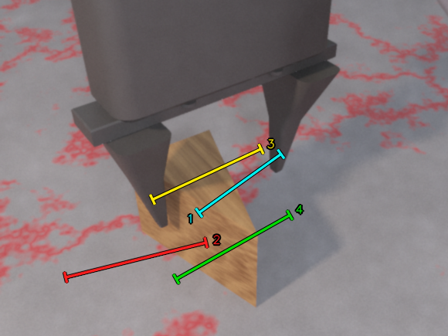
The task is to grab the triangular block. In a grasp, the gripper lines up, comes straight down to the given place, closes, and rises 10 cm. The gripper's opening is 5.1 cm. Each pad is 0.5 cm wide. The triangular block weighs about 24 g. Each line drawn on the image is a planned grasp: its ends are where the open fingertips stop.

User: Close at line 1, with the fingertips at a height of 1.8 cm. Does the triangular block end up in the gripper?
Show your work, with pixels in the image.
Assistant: Open fingertips: [199, 212] and [280, 154]
Way in: a finger hits the triangular block at [187, 173].
Answer: No
